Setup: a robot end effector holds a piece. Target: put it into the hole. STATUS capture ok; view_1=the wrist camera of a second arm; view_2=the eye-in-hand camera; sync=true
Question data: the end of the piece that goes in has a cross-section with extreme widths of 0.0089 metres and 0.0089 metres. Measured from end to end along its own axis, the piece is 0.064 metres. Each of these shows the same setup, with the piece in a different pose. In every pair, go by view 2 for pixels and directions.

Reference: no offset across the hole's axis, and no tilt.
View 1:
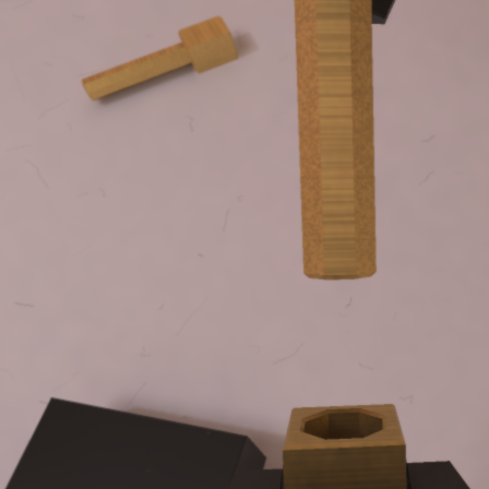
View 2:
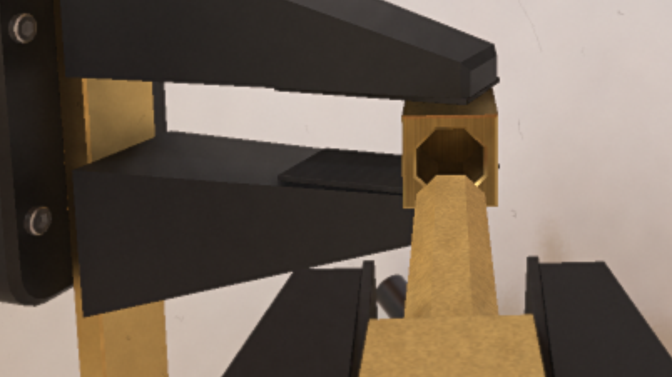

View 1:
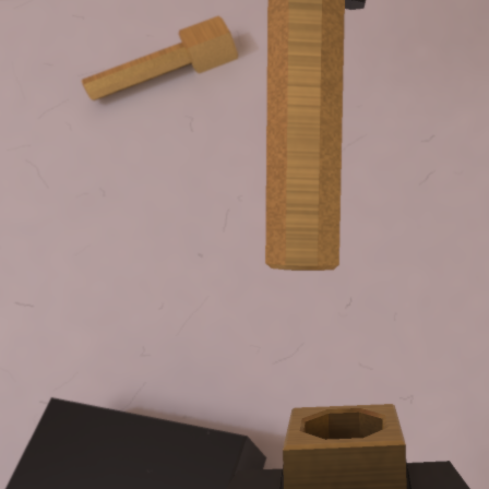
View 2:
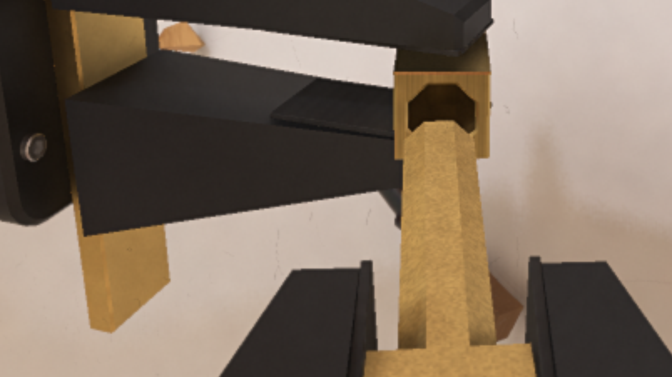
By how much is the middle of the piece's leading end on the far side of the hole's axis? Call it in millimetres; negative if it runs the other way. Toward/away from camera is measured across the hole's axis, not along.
-4.5

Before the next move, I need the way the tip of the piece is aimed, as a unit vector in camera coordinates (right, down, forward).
[-0.10, -0.37, 0.93]

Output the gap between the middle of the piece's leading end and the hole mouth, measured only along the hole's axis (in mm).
20.2

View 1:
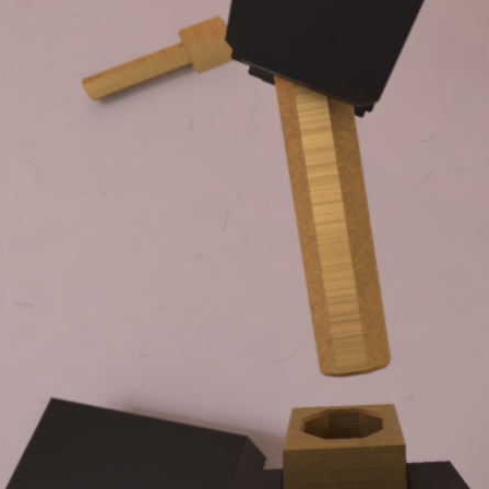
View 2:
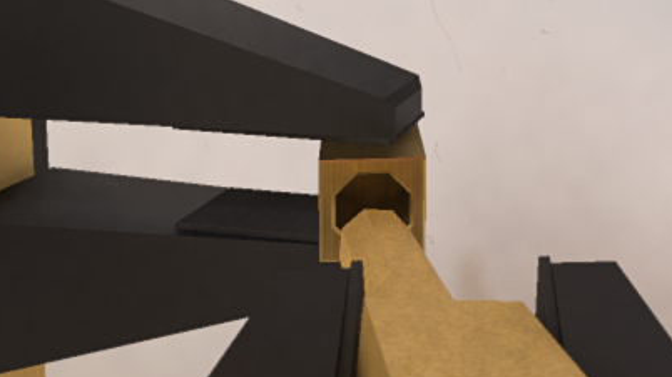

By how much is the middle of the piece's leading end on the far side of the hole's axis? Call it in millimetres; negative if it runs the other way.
1.8

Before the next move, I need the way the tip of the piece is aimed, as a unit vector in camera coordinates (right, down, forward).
[-0.26, -0.03, 0.96]

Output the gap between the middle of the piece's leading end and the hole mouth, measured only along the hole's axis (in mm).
6.9

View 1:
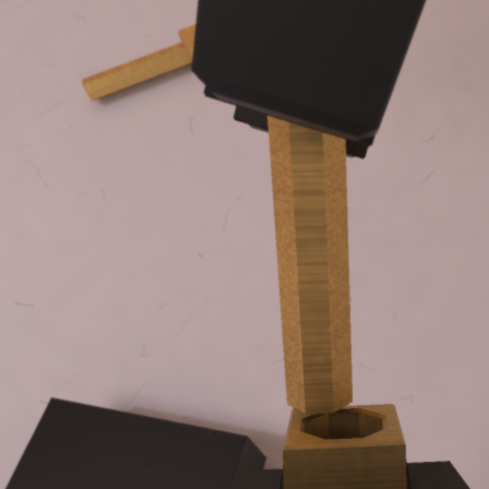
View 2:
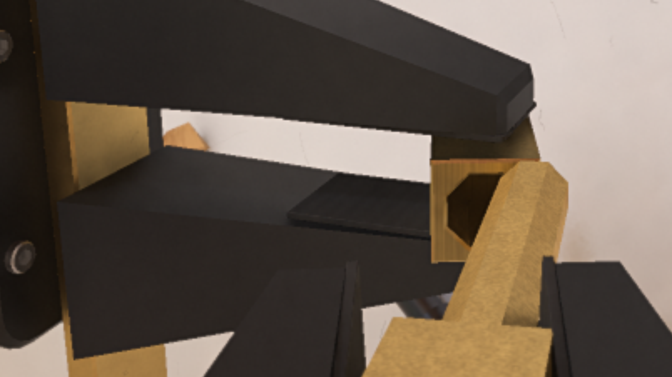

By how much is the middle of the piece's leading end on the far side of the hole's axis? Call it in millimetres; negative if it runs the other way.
-2.2

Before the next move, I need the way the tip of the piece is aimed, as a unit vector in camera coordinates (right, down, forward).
[0.13, -0.21, 0.97]

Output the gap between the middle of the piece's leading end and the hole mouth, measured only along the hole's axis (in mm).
1.1
